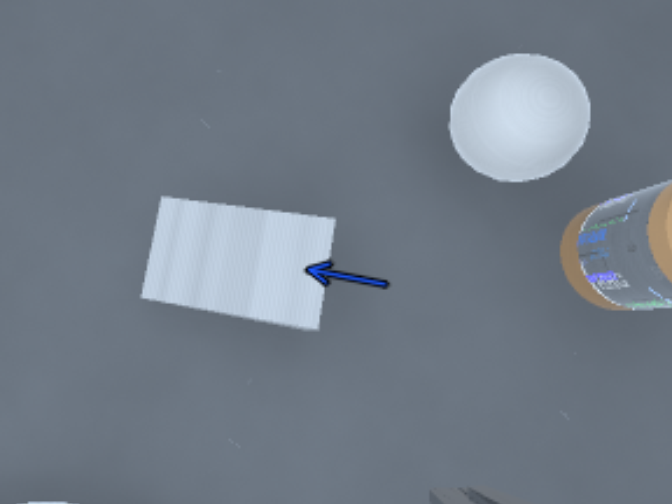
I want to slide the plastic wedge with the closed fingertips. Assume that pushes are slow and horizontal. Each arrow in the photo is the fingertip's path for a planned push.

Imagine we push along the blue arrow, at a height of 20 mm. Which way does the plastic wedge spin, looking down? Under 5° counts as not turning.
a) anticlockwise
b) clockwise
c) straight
c
